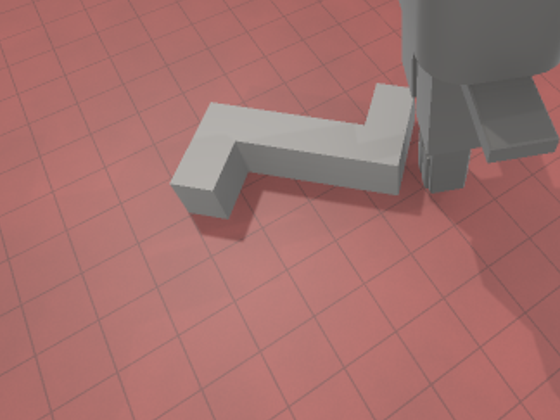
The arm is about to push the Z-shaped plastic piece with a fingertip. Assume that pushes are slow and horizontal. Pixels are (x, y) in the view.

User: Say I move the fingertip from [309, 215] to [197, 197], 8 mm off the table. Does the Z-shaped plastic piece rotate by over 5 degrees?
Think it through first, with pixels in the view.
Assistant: In the view, it goes mostly left.
The center of mass is at [304, 149]. Projected to the push's height, it's at [306, 153].
The push's line passes below the center of mass.
Pushing left, below the center of mass, turns it clockwise.
Answer: Yes.
